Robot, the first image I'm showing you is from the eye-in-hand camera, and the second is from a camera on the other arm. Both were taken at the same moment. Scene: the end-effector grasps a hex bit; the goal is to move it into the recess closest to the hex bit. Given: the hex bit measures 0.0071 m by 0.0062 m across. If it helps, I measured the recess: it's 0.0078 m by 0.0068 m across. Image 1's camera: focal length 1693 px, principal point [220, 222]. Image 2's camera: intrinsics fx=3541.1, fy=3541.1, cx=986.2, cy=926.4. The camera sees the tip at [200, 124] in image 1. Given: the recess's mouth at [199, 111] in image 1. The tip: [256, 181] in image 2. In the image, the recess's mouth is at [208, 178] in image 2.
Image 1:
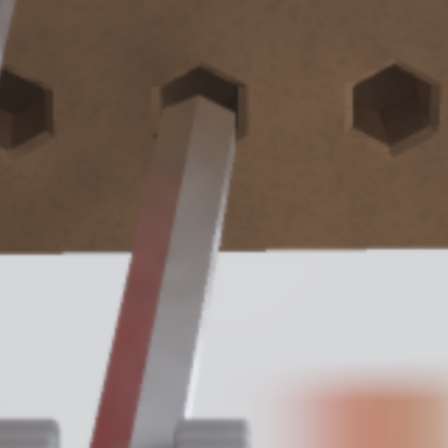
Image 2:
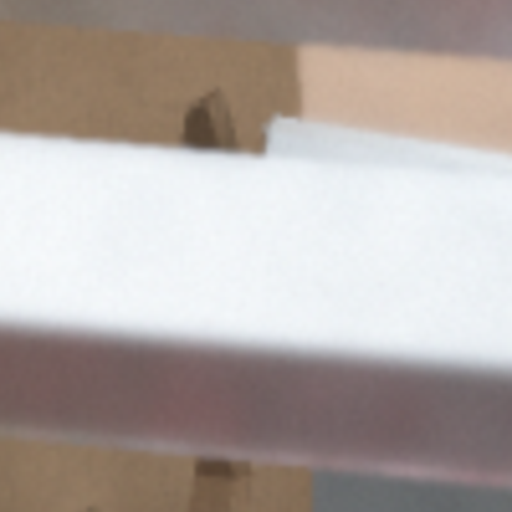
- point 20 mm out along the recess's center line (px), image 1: [204, 214]
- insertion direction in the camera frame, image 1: [-0.03, -0.45, 0.89]
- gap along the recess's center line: 2 mm
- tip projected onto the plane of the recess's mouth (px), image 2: [209, 177]
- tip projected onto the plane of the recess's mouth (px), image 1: [199, 113]
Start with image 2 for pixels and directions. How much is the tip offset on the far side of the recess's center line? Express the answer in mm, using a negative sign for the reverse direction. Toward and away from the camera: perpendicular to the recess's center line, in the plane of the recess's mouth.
0
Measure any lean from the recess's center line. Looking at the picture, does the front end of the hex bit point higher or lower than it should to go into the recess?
higher
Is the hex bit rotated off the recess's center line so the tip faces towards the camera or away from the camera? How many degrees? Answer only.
towards, 18 degrees
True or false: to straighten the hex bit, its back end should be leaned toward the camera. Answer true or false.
true
